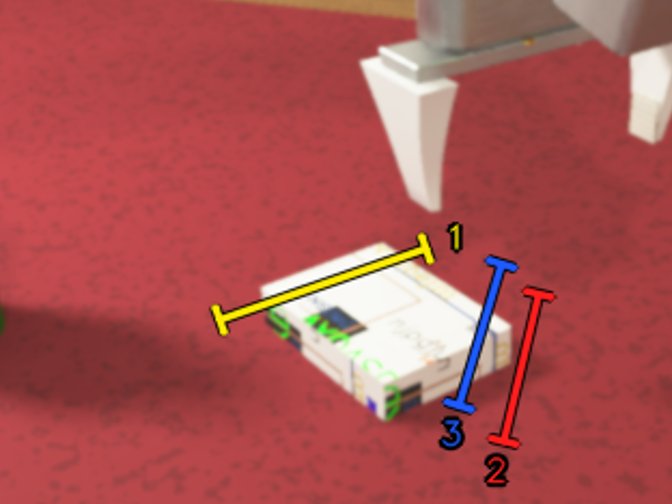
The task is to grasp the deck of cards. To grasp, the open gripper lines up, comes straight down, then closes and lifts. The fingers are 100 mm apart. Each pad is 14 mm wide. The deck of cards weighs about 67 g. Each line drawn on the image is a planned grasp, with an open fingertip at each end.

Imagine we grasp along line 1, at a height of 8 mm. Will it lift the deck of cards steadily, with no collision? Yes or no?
Yes
